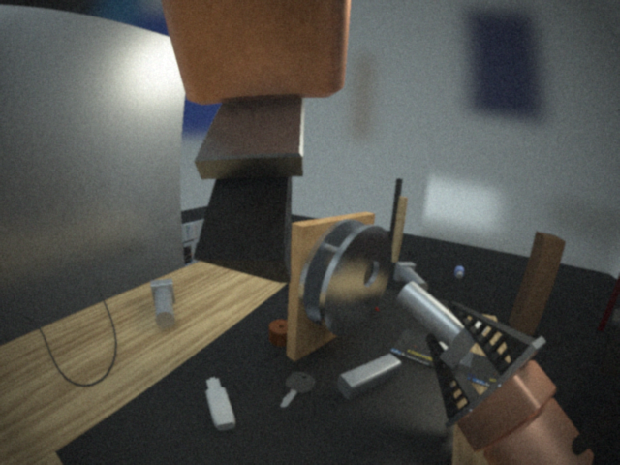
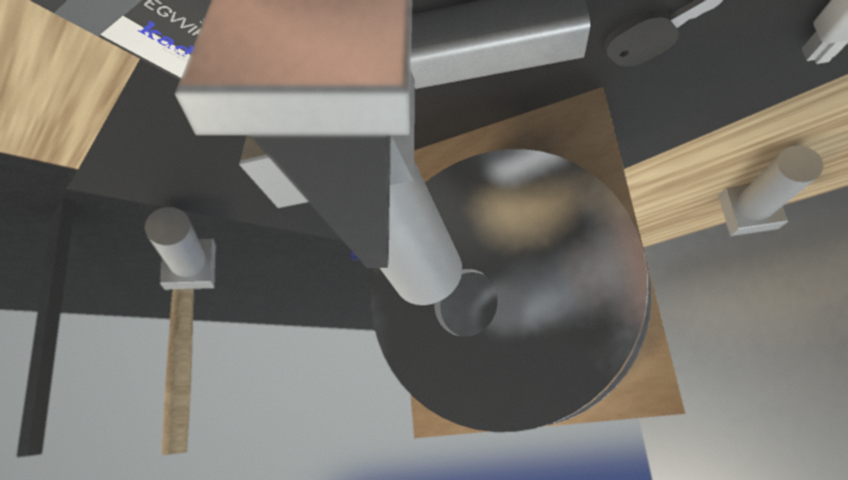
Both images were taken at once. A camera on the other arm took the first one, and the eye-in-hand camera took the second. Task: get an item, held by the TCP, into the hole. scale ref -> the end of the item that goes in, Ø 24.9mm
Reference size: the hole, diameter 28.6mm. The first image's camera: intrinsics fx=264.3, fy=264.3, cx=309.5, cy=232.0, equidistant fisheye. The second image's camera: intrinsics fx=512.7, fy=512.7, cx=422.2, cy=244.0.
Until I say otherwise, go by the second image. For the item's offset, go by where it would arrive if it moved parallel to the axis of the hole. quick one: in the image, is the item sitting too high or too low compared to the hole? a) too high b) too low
a
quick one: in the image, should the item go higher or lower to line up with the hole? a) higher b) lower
b
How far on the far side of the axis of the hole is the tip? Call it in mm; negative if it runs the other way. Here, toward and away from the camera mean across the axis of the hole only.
-0.7
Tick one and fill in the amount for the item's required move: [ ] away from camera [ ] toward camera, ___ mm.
Away from camera, 0.7 mm
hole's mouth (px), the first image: [371, 273]
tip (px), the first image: [405, 291]
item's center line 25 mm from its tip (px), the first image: [424, 308]
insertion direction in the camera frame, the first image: [-0.71, -0.23, 0.67]
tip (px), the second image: [427, 272]
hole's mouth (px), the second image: [465, 302]
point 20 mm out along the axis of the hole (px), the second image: [446, 294]
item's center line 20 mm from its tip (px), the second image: [409, 242]
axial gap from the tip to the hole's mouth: 42.5 mm
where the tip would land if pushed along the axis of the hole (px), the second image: [471, 293]
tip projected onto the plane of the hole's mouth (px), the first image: [369, 277]
